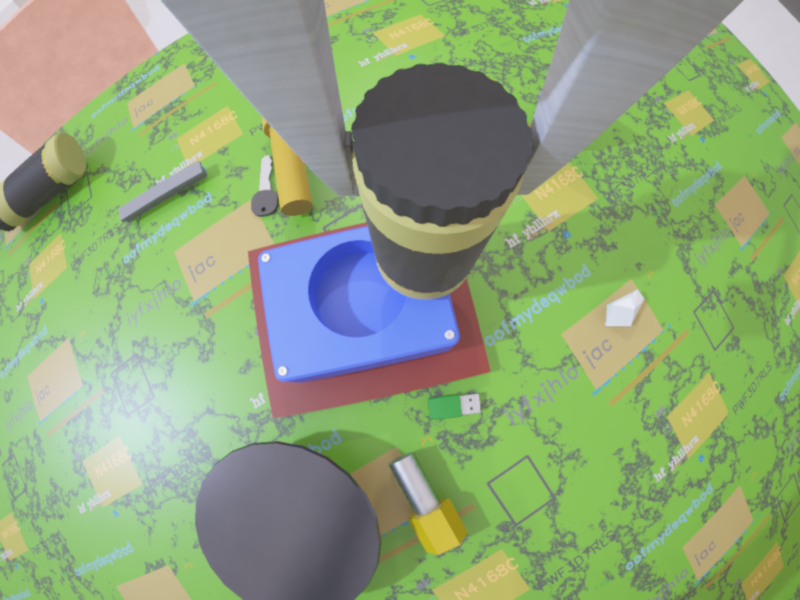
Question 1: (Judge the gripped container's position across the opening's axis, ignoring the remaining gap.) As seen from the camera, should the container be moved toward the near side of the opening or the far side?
near
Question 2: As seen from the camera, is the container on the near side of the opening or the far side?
far
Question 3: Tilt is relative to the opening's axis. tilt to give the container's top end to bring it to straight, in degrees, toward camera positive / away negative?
-2°
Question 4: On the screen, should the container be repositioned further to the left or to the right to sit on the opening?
It should be repositioned further to the left.
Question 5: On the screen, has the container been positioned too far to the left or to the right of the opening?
It has been positioned too far to the right.
